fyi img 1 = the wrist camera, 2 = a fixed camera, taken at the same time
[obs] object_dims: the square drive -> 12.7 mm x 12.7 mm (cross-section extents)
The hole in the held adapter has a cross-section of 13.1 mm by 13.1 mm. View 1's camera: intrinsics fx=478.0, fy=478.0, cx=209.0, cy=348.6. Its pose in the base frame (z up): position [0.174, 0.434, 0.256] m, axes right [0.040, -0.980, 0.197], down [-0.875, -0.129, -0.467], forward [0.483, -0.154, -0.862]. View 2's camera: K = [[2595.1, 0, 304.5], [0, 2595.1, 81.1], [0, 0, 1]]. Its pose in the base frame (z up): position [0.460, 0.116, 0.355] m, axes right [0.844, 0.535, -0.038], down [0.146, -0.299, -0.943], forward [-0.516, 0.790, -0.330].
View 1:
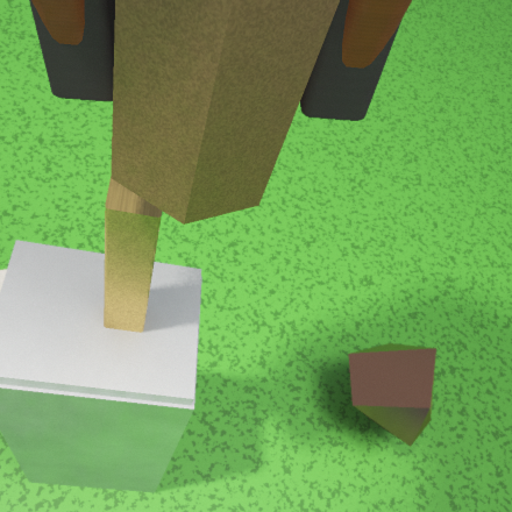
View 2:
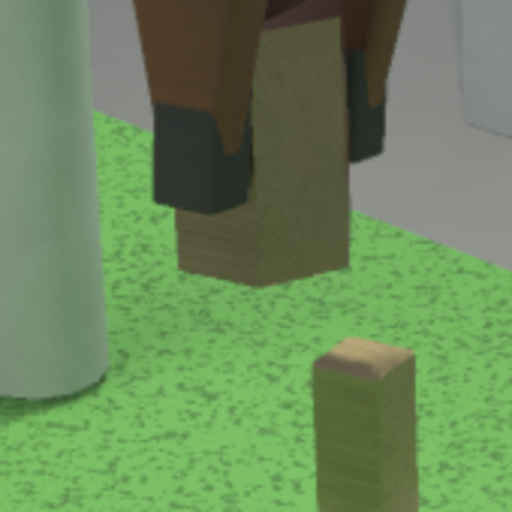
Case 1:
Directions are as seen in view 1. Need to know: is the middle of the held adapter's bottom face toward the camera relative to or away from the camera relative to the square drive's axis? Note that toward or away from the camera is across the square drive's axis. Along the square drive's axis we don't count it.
Toward
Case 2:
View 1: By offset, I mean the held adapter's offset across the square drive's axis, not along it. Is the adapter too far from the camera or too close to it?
Too close to the camera, by 11.2 mm.
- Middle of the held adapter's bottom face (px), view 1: [189, 163]
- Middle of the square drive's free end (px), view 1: [136, 192]
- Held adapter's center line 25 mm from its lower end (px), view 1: [217, 21]
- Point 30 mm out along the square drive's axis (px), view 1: [147, 65]
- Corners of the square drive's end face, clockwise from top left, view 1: [112, 168], [166, 178], [161, 218], [104, 208]
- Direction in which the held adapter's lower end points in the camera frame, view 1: [-0.20, 0.47, 0.86]
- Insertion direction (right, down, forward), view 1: [-0.20, 0.47, 0.86]
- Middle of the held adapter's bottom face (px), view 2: [266, 250]
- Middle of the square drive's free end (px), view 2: [363, 358]
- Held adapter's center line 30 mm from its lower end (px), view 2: [257, 71]
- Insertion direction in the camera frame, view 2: [0.04, 0.94, 0.33]
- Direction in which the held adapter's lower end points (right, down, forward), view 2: [0.04, 0.94, 0.33]
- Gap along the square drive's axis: 20.4 mm
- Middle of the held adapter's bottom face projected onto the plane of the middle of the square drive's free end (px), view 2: [271, 367]
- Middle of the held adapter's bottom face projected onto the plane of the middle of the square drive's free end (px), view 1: [174, 237]
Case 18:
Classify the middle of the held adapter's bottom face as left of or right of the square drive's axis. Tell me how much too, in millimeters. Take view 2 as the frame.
Left, 14.8 mm
